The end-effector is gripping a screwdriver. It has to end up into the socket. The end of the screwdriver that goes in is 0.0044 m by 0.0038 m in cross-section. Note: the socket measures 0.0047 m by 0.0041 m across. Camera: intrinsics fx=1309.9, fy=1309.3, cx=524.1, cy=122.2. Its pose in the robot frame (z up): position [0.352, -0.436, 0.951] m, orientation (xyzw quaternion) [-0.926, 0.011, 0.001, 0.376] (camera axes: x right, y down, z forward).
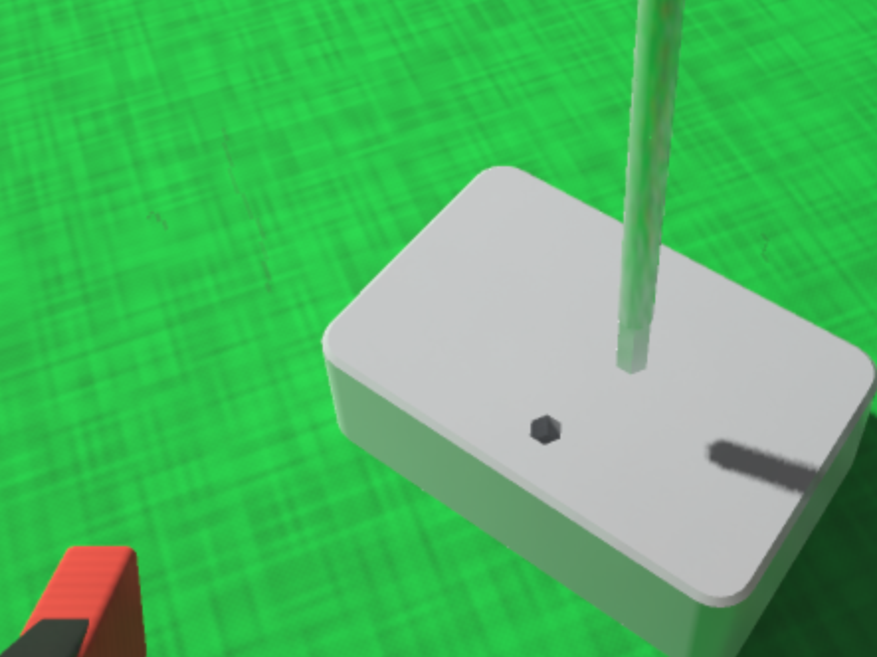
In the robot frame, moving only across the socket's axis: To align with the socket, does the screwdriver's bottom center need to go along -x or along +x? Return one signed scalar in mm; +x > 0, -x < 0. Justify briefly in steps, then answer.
Move right ≈ -10.7 mm, along [1.00, -0.09, 0.00]
Move to the far side ≈ -1.8 mm, along [0.09, 1.00, 0.00]
x: -10.7 × 1.0 + -1.8 × 0.09 = -10.9 mm
So: -10.9
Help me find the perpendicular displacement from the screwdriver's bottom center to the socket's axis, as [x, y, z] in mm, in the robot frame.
[-10.8, -0.8, 0.0]
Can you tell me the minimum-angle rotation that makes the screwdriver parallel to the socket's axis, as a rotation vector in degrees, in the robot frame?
[0, 0, 0]
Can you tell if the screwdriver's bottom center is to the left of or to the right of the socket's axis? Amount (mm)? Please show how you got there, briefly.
Bottom at (631, 361), socket at (545, 429)
Gap along the axis ≈ 14.5 mm
Pushed straight in, it lands at (626, 422)
Its miss has a component of 80.0 px right
Scale that way ≈ 7.49 px/mm
Offset = 80.0 / 7.49 = 10.7 mm
So: right, 10.7 mm
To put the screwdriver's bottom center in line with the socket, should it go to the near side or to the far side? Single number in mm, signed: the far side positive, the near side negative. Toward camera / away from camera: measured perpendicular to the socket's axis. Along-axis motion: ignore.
-1.8
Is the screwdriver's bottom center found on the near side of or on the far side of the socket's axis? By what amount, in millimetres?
far side, 1.8 mm
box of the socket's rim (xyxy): [529, 415, 561, 444]
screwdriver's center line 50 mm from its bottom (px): (655, 75)
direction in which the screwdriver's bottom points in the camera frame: [0.01, 0.70, 0.72]
